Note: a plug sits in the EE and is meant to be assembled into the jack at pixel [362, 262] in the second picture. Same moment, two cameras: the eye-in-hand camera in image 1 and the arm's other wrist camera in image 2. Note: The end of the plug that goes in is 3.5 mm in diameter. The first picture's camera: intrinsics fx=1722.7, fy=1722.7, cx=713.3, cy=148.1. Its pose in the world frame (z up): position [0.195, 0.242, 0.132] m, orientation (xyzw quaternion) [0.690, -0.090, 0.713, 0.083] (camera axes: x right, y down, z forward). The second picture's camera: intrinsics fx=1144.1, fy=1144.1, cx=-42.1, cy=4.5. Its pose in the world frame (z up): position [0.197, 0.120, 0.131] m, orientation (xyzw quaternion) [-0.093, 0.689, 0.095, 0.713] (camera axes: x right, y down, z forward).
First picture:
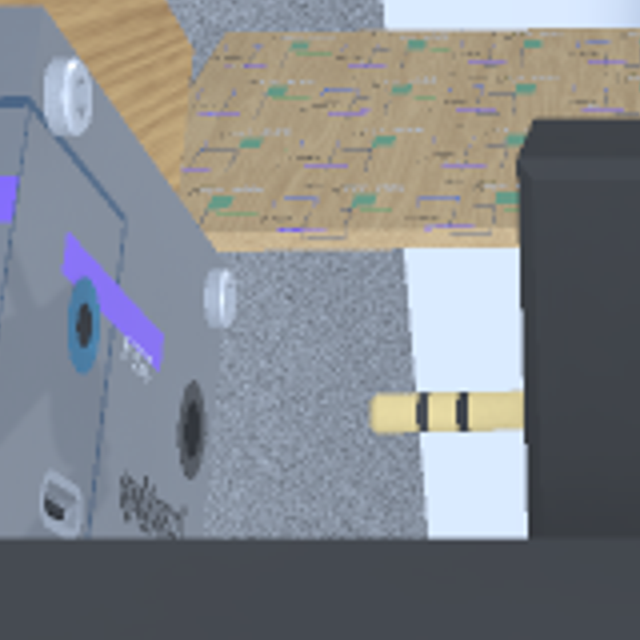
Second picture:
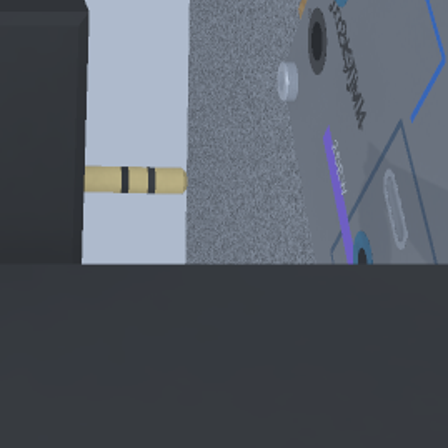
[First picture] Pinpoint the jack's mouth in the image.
(84, 325)
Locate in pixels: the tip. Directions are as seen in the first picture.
(371, 413)
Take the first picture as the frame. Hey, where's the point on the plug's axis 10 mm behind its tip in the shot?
(484, 411)
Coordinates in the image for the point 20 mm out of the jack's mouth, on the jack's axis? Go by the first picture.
(320, 321)
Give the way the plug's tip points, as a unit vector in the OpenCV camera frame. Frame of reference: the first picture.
[-1.00, 0.01, -0.05]
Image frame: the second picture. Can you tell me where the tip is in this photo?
(185, 181)
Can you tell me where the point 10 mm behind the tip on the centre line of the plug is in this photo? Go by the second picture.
(110, 179)
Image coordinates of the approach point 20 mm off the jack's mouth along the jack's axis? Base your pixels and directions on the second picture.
(210, 261)
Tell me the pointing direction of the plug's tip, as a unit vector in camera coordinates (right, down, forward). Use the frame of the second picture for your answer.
[1.00, 0.01, -0.05]
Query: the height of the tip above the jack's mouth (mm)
23.2
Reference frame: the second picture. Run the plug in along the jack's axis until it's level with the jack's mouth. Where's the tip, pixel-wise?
(361, 182)
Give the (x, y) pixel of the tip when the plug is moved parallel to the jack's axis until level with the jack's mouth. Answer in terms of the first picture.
(107, 418)
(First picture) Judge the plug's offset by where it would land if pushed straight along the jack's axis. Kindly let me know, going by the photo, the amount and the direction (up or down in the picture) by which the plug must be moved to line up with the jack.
Up, 8.0 mm
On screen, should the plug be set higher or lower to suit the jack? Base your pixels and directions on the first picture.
higher
